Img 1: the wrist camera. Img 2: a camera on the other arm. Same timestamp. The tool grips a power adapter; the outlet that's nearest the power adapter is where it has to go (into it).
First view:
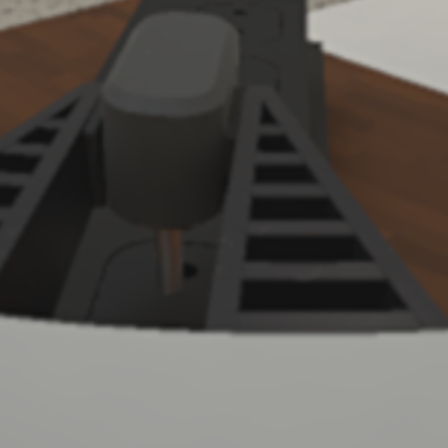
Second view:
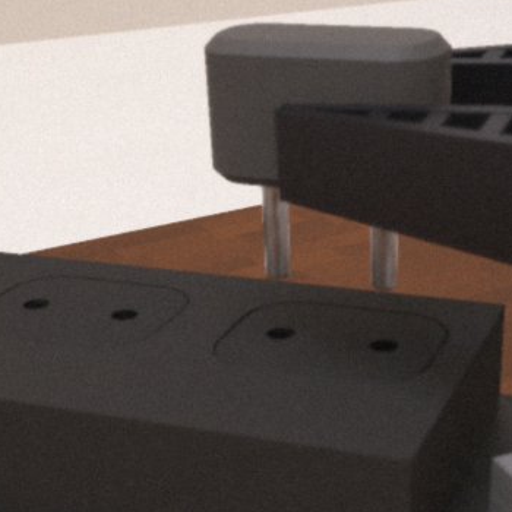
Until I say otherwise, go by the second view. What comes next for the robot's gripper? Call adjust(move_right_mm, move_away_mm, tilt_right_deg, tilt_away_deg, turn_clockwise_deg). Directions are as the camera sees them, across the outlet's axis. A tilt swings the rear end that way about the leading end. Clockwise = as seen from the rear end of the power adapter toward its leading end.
adjust(0.0, 0.0, 0, 0, 0)
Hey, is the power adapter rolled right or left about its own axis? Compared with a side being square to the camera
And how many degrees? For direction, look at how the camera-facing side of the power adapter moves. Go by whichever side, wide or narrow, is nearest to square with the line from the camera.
Left, 20.0°
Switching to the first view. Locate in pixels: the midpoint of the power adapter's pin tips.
(177, 255)
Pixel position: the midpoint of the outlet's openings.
(178, 301)
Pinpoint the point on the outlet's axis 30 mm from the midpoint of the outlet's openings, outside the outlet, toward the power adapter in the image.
(176, 162)
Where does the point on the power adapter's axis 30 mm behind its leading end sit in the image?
(175, 104)
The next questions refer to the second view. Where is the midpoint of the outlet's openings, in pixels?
(331, 339)
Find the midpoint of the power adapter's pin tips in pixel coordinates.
(330, 281)
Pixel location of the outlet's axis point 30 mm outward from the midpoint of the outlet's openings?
(327, 166)
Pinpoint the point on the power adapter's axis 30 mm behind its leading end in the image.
(326, 98)
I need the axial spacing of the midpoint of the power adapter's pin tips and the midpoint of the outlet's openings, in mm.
10.7 mm
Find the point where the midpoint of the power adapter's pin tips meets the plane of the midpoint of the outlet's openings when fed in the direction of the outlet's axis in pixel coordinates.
(331, 339)
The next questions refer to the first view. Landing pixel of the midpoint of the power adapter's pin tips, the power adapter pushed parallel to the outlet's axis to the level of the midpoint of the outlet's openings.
(178, 301)
